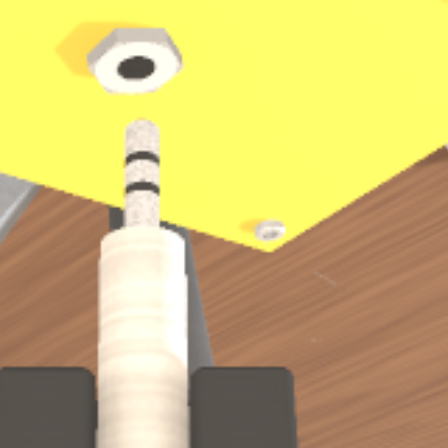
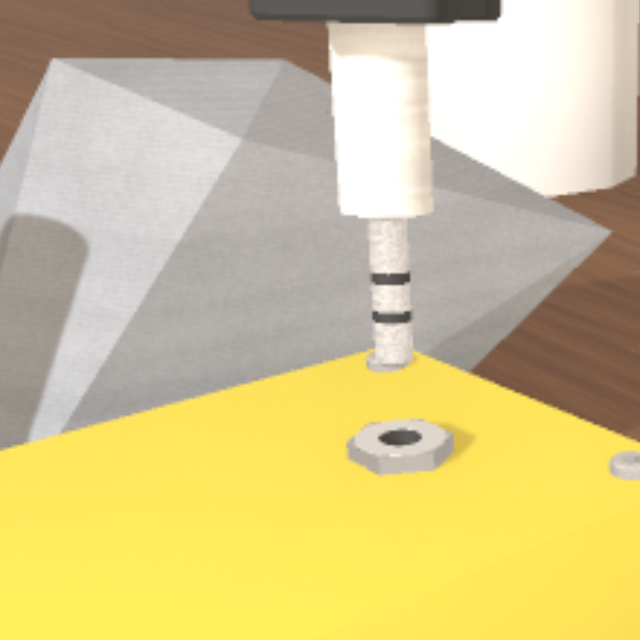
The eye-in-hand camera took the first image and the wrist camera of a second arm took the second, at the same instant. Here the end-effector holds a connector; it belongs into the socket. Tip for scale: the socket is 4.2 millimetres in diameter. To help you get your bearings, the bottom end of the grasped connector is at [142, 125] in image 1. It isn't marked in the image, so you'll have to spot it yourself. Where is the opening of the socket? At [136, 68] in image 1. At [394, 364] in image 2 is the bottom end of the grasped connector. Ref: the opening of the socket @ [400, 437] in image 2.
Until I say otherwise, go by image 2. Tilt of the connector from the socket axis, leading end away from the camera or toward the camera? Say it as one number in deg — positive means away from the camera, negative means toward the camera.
-6.0

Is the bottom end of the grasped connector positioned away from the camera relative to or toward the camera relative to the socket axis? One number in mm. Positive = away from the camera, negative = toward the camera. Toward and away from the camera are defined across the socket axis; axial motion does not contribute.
0

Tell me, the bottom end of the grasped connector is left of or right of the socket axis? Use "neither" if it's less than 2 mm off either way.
neither
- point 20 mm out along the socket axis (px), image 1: [157, 232]
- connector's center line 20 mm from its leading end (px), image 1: [142, 302]
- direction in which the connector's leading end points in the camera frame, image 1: [0.00, -0.89, 0.46]
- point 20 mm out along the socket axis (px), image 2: [385, 229]
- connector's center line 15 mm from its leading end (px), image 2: [386, 199]
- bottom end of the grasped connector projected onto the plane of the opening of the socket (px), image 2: [399, 437]
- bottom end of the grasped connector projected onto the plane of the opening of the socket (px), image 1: [134, 68]

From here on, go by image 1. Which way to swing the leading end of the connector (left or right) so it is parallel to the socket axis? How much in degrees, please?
left, 6.1°
